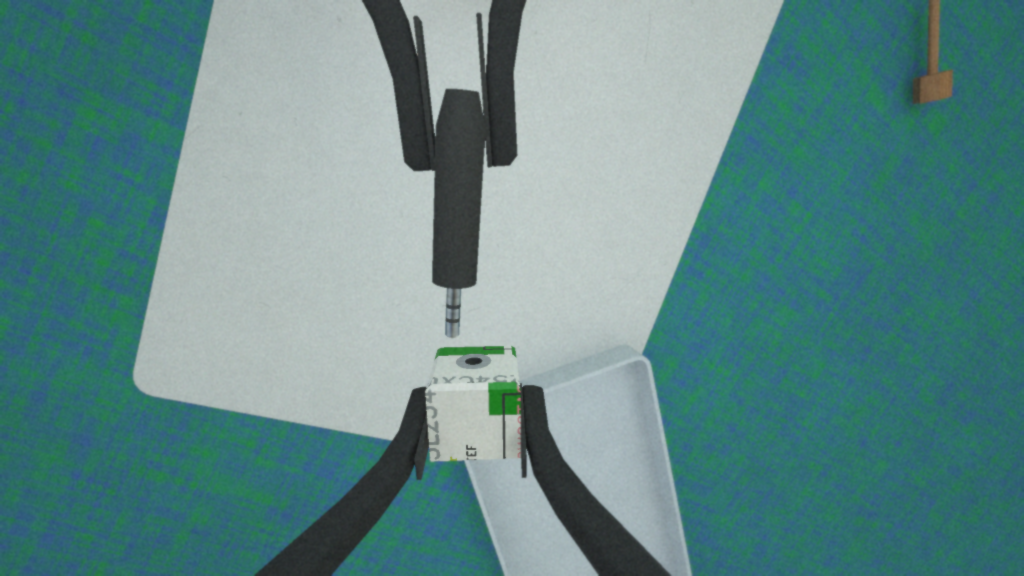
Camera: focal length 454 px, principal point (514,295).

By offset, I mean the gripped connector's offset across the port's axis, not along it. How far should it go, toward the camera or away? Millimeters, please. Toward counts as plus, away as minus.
+1.3 mm
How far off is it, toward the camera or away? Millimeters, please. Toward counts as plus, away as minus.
-1.3 mm
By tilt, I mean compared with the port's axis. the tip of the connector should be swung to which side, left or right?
right
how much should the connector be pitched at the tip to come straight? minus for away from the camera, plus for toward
+4°
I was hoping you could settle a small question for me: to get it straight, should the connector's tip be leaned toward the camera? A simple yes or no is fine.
Yes
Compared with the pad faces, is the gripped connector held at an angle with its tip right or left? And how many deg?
8° left
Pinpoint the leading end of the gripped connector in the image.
(452,336)
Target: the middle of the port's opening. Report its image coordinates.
(473,361)
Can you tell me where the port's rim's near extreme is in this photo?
(474,365)
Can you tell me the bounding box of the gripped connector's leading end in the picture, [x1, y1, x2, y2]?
[446, 333, 457, 338]
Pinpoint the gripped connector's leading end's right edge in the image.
(457,336)
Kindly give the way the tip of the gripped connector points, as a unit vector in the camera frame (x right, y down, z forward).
[-0.09, 0.94, 0.34]
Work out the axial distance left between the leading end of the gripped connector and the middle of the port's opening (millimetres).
6.4
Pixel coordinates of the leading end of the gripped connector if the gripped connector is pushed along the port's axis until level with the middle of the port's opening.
(453,360)
